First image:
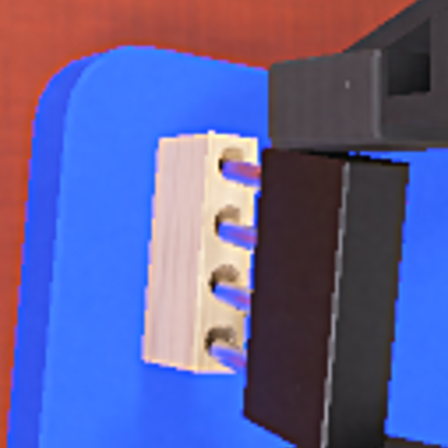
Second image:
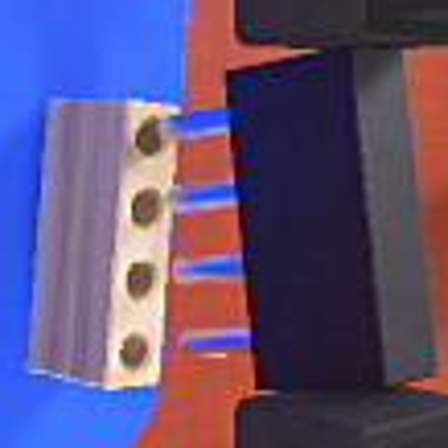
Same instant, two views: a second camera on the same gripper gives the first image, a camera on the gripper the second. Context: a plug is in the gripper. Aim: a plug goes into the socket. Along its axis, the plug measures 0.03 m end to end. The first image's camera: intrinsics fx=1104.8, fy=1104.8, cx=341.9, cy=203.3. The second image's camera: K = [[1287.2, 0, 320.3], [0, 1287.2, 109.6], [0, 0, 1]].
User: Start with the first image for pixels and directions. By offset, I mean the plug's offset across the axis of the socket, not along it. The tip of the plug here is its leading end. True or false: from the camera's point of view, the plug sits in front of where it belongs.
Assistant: True

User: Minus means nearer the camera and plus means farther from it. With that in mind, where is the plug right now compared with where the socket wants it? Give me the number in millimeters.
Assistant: -2 mm

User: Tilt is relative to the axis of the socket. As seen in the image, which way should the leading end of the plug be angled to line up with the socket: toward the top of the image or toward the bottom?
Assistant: bottom

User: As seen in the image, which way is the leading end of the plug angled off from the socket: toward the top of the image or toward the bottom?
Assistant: top

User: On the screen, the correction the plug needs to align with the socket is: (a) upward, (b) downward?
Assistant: (a) upward

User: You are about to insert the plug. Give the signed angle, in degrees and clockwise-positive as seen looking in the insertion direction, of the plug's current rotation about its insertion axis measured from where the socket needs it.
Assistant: -5.2°
